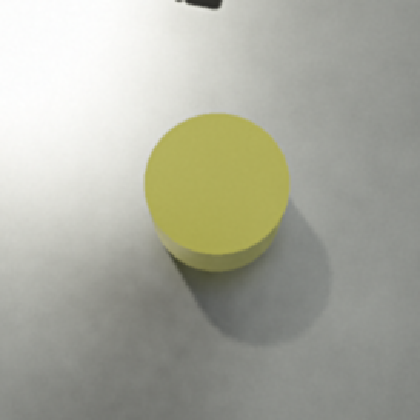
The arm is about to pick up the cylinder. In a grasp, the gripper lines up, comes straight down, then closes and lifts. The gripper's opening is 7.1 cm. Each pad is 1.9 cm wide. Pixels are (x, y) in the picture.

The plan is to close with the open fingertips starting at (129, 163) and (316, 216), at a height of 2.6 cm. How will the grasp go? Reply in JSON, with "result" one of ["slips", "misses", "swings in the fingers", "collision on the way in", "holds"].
{"result": "holds"}
